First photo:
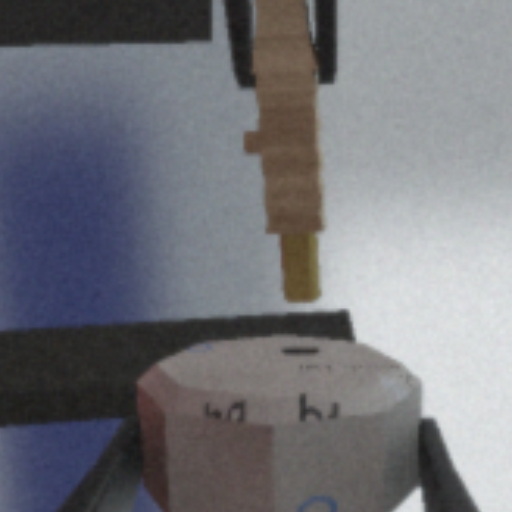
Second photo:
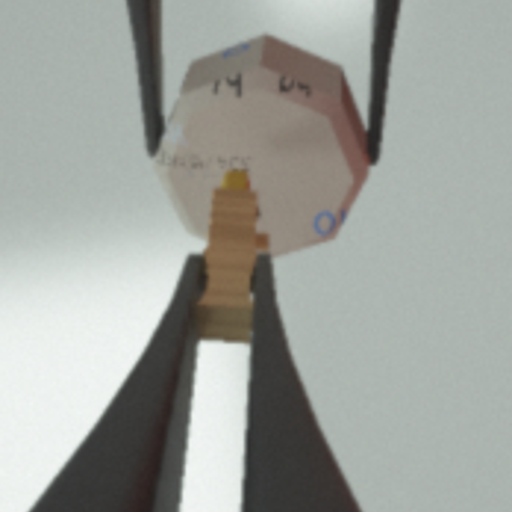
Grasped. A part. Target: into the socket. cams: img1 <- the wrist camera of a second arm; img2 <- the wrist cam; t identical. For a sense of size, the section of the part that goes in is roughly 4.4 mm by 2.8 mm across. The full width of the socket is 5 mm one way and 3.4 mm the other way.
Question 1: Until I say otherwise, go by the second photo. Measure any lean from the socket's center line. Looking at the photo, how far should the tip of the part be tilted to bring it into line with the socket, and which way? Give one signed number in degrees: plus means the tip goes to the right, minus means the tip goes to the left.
3°
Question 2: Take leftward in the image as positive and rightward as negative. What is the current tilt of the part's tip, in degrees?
3°
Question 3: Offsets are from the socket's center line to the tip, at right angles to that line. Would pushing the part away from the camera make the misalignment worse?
No
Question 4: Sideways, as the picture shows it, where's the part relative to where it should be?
Too far left
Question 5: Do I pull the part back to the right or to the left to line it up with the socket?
right
